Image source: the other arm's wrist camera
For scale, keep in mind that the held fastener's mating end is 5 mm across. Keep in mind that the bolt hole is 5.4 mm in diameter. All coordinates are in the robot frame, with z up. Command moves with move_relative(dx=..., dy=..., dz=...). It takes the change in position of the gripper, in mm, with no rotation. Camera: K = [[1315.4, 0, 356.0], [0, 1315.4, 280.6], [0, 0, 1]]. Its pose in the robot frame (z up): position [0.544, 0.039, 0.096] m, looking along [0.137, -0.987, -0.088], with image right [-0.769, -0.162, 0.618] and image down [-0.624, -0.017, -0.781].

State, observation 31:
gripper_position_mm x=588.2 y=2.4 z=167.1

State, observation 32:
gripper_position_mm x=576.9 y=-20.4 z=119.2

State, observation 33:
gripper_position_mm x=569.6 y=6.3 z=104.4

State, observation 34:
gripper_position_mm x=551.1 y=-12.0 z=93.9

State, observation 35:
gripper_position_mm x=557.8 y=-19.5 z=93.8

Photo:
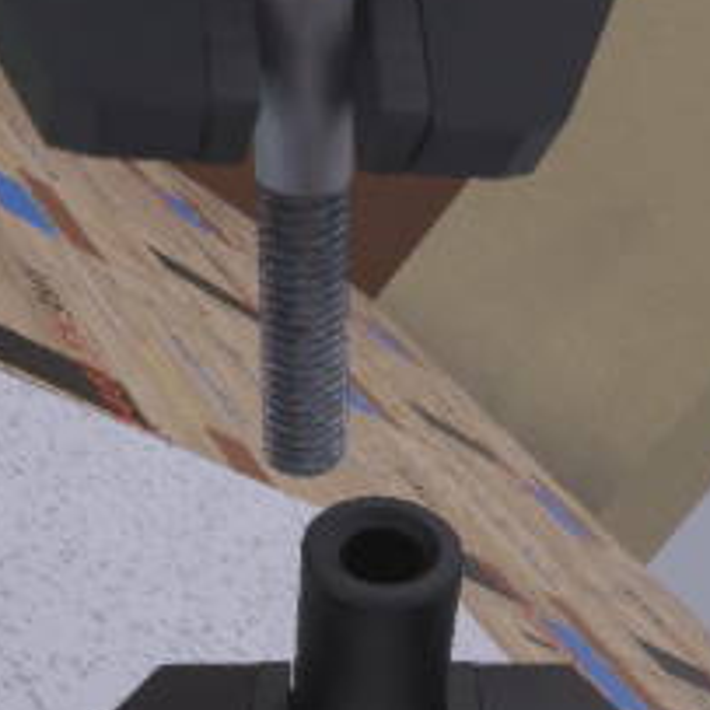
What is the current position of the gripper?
x=557.8 y=-19.5 z=93.8

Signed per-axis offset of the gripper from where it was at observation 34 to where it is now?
x=6.7 y=-7.5 z=-0.1

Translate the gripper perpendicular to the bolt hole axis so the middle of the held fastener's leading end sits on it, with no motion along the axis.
move_relative(dx=-3.2, dy=-3.0, dz=3.7)
